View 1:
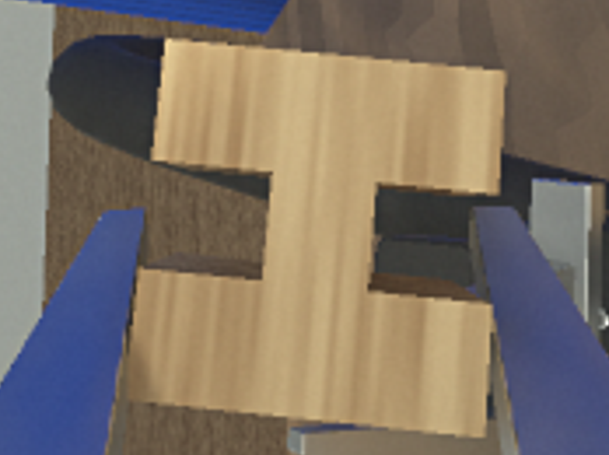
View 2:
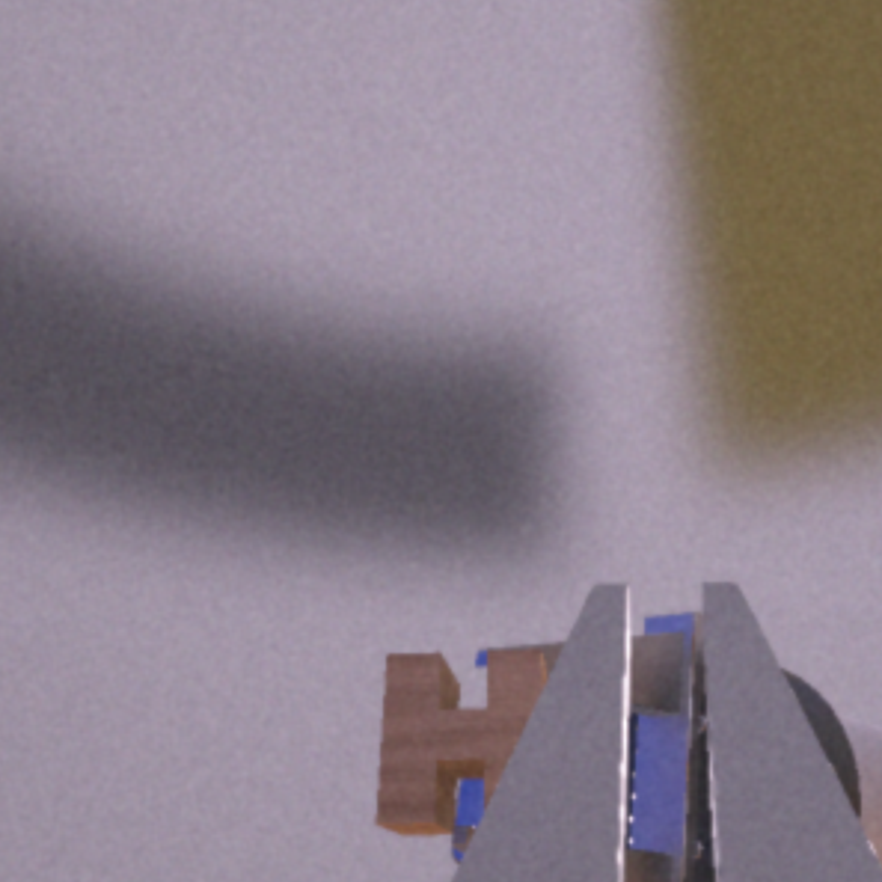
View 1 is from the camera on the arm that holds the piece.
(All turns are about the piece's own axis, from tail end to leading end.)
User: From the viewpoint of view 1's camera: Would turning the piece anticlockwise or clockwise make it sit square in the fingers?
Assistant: anticlockwise
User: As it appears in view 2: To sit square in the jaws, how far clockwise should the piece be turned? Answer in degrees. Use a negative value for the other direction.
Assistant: 6
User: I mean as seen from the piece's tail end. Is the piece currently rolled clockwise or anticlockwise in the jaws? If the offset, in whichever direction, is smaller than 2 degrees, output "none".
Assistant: clockwise
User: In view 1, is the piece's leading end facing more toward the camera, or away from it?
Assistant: away
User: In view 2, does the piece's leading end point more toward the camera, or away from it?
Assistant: toward
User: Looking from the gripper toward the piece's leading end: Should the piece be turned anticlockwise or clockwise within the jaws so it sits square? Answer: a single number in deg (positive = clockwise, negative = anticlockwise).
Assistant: -6
